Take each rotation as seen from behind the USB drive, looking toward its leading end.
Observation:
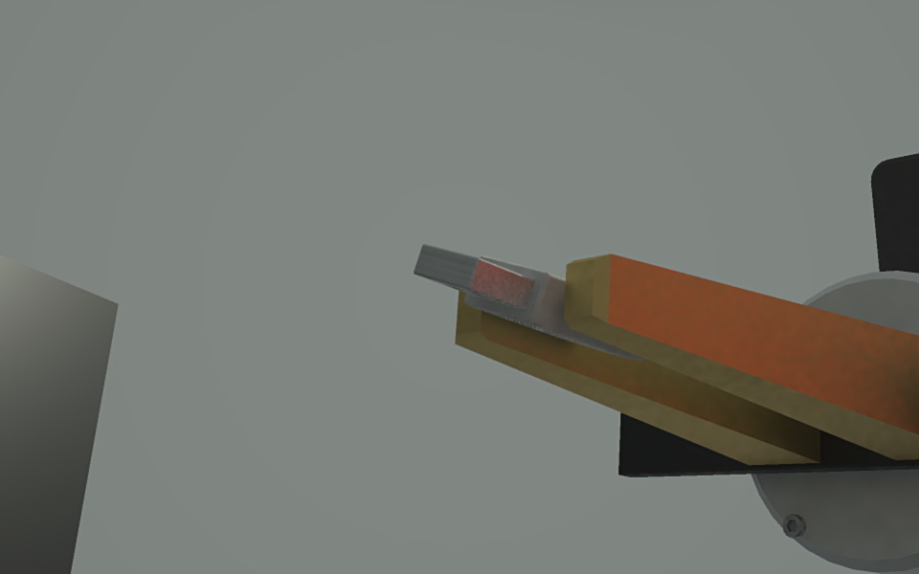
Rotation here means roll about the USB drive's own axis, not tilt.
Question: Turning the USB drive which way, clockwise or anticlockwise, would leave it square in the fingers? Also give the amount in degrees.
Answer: 19 degrees clockwise
